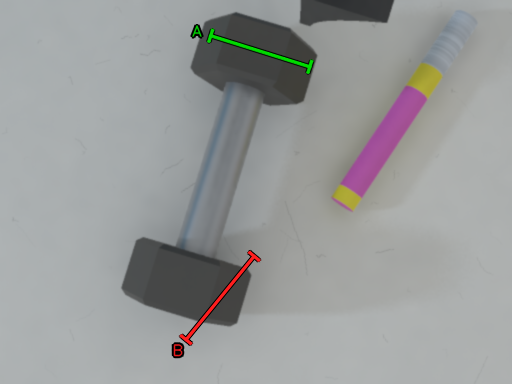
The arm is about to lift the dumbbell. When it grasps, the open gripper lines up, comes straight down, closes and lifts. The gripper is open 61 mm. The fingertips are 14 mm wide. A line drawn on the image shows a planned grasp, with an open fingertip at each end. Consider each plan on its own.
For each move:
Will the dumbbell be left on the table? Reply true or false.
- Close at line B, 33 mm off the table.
true
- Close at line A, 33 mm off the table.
true
